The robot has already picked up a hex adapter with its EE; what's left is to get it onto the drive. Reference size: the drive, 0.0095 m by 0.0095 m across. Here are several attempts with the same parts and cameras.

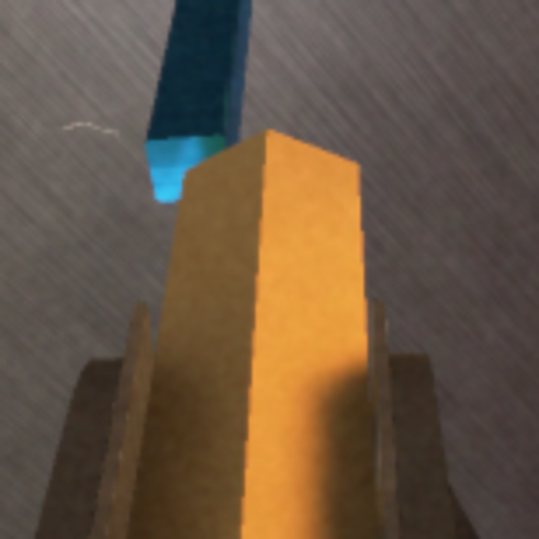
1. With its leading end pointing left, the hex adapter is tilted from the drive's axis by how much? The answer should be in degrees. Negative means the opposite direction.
0
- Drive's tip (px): (189, 168)

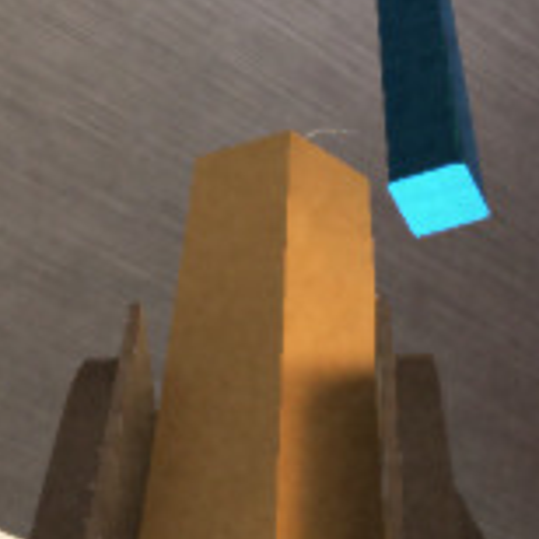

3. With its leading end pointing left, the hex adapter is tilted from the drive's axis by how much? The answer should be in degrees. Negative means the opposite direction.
+1

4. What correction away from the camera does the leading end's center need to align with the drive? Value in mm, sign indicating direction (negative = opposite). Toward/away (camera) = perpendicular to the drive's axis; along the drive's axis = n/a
+4
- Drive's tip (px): (438, 200)

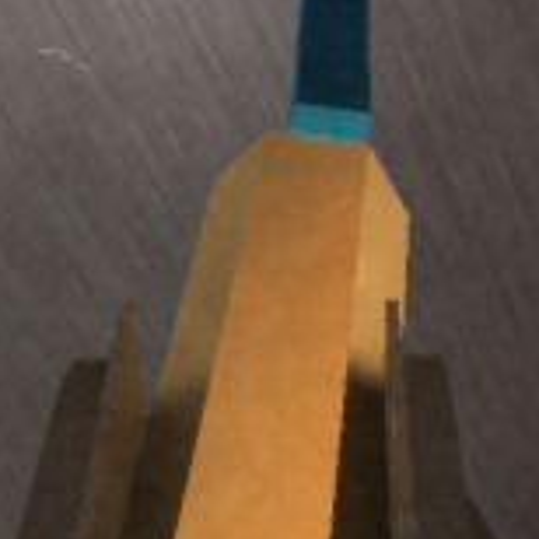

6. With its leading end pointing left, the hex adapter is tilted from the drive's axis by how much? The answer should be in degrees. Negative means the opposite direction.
-5

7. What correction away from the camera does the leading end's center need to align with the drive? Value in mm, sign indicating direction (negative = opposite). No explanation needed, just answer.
+1
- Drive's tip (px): (327, 137)

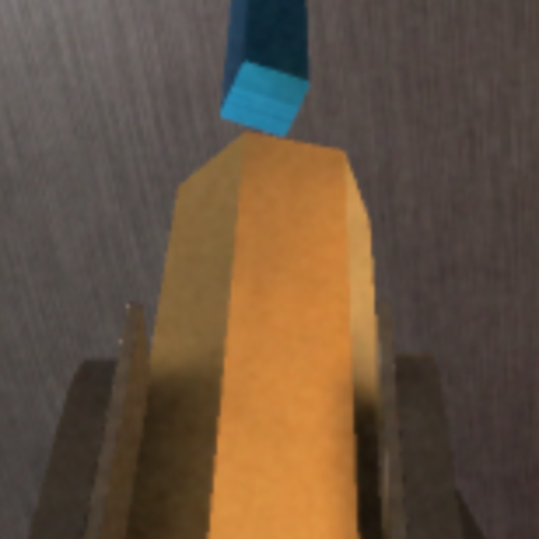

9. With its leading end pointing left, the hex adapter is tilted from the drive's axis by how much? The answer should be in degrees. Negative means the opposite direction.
-2

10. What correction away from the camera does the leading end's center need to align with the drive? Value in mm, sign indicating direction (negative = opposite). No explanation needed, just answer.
+1
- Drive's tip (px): (264, 99)

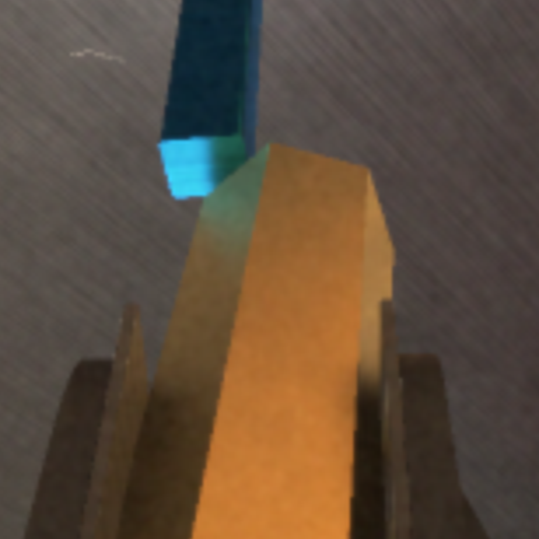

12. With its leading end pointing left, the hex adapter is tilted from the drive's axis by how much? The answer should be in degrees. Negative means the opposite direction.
-6

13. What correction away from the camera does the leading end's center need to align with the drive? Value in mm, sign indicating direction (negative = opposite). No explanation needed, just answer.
-5
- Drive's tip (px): (206, 167)

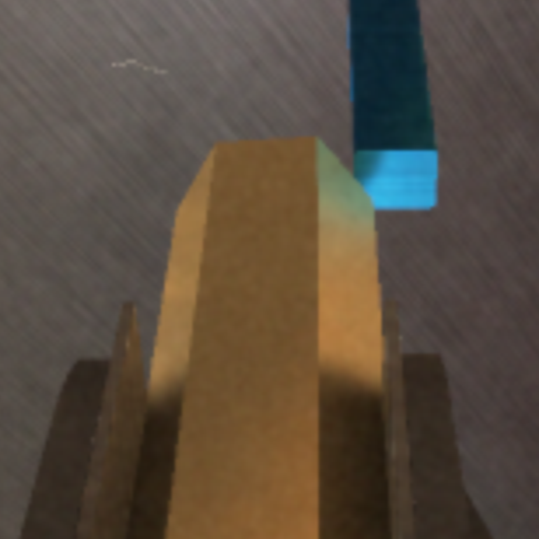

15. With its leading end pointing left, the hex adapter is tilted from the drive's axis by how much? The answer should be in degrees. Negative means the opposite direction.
0

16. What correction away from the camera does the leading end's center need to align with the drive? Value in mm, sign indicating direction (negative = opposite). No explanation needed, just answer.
-1
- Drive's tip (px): (395, 179)

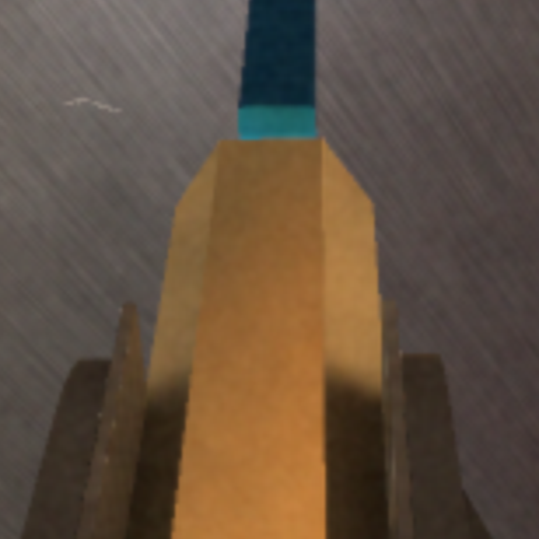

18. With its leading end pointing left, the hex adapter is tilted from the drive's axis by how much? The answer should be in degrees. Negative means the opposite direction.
0

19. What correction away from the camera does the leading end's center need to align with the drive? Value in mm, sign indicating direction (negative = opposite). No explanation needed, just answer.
0
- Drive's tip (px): (277, 137)

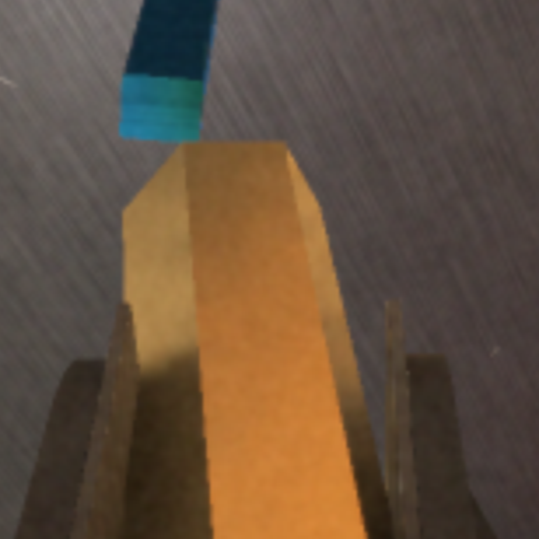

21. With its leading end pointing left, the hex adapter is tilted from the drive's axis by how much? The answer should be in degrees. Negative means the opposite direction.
+10

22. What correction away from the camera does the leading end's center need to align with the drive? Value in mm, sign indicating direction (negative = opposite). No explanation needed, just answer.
-6
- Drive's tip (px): (160, 109)
